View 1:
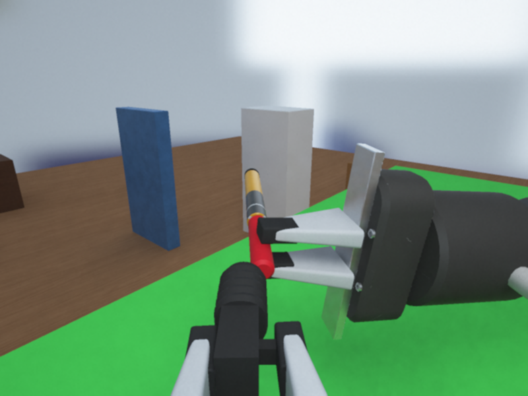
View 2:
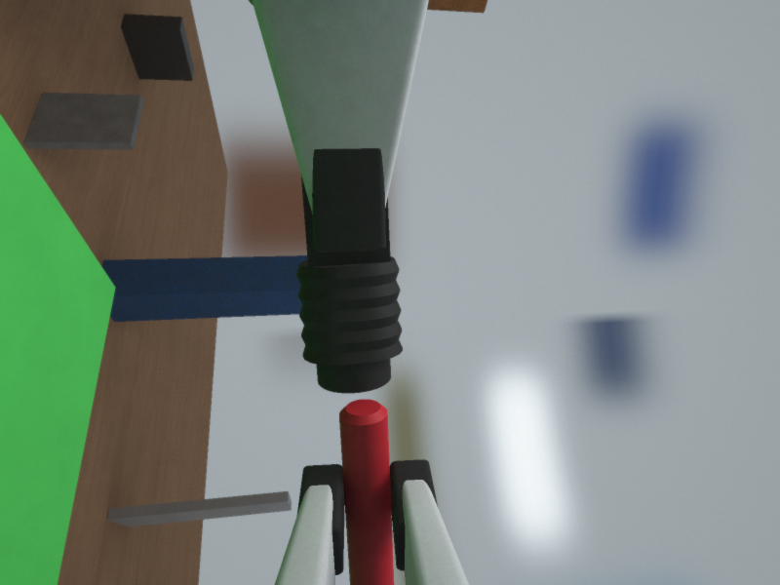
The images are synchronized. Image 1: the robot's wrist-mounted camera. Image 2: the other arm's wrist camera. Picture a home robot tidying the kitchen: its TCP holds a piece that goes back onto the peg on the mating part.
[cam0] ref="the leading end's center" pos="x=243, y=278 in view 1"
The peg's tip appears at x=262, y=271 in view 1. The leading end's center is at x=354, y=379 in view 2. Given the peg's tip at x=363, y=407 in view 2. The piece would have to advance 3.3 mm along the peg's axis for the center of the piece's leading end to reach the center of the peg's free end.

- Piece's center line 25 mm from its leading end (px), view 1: x=241, y=313
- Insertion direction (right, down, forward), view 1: [-0.07, -0.37, 0.93]
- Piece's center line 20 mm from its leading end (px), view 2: x=350, y=305
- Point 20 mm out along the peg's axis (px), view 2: x=359, y=330
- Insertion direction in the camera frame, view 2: [0.03, 0.97, 0.24]
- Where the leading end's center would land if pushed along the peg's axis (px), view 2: x=355, y=391
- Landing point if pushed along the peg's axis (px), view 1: x=243, y=274

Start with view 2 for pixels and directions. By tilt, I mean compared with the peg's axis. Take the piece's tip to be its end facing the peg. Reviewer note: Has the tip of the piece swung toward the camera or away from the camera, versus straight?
The tip has swung 3° toward the camera.

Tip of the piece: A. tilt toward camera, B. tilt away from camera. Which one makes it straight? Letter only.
B

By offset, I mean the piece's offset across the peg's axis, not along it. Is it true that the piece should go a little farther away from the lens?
No

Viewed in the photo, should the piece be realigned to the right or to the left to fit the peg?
Right
